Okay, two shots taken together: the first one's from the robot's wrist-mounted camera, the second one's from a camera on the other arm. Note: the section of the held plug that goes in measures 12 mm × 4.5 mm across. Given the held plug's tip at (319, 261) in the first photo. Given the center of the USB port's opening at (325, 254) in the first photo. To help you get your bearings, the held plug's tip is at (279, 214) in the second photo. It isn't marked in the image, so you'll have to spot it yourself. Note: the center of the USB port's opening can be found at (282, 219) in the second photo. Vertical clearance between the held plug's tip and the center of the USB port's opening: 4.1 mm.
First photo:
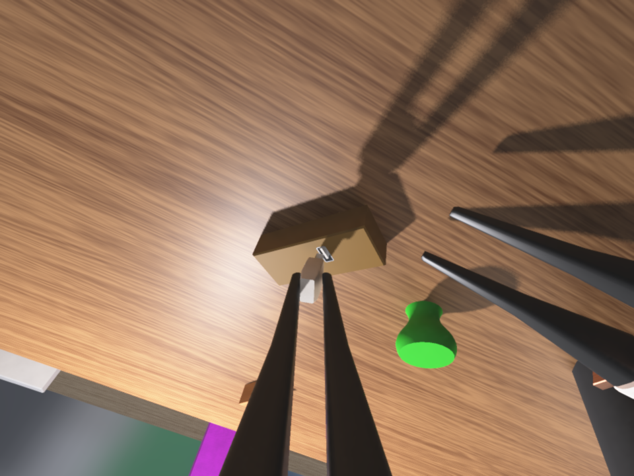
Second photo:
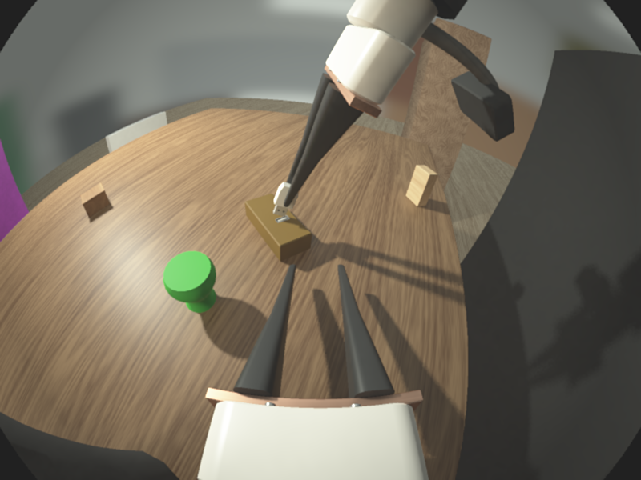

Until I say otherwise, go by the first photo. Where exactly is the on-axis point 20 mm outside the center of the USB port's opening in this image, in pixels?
(319, 278)
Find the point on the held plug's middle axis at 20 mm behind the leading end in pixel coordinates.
(312, 278)
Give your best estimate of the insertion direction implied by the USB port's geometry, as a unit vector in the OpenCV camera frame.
[0.19, -0.69, 0.70]
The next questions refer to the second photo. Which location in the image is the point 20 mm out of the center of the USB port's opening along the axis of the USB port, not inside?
(282, 202)
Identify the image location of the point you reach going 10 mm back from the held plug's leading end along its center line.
(282, 206)
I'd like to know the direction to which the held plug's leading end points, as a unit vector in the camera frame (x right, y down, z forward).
[-0.42, 0.72, 0.55]
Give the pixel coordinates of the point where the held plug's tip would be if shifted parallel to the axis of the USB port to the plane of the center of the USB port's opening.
(279, 217)
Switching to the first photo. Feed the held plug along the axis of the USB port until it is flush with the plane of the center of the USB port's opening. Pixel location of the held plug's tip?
(320, 257)
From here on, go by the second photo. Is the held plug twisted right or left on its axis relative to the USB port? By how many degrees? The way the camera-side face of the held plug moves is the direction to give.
26° left
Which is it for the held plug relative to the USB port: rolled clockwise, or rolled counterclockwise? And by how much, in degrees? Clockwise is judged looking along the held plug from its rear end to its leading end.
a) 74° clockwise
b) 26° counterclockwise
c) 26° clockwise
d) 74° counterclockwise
c
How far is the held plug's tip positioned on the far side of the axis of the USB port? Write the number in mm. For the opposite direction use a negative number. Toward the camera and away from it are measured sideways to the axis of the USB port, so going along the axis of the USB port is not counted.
2.7
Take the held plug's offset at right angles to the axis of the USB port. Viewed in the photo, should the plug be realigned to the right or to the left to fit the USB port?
Right
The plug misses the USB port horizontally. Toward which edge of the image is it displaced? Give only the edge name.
left
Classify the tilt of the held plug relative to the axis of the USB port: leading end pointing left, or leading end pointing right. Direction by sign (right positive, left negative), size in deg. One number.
-19
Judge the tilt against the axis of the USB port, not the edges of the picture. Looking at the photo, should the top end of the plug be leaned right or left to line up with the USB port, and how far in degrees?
Left, 19°
